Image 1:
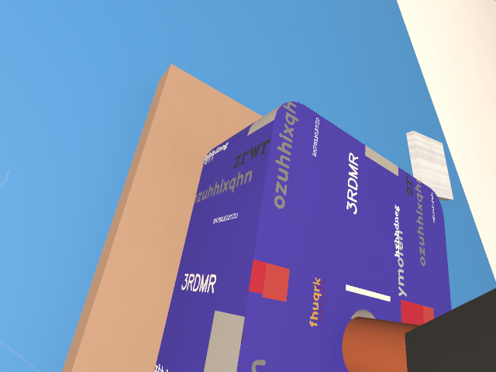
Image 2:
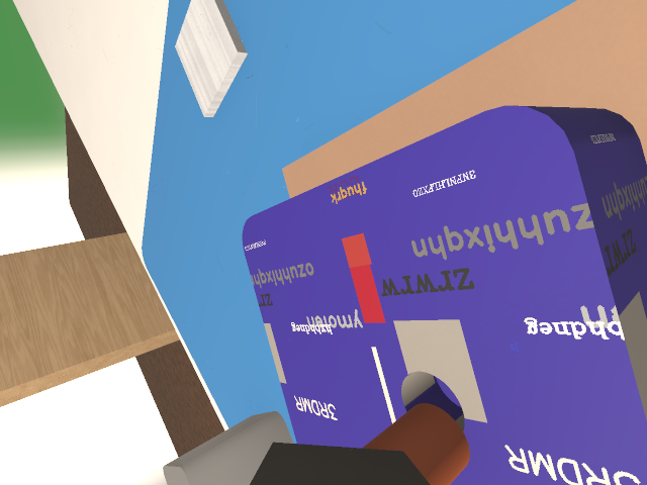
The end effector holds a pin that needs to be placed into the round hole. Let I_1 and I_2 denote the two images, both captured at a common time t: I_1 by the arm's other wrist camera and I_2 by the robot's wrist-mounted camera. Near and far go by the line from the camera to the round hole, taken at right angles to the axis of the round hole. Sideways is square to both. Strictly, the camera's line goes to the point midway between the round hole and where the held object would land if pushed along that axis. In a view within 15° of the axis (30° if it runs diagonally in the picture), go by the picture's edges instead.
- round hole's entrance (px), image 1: (364, 340)
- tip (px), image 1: (360, 346)
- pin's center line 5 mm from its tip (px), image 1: (382, 352)
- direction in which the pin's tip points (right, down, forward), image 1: [-0.58, 0.22, 0.79]
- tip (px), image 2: (437, 436)
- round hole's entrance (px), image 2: (430, 406)
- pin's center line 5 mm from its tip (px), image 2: (419, 453)
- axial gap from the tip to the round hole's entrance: 1.9 mm
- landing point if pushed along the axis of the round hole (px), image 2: (443, 431)
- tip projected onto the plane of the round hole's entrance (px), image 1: (352, 345)

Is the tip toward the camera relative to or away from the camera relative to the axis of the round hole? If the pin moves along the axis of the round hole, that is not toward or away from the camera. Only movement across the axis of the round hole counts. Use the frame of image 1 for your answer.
toward

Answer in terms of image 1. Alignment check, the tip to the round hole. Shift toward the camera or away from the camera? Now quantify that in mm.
away, 4.0 mm

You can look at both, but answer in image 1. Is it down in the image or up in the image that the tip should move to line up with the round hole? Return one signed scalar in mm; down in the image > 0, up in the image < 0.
-1.5
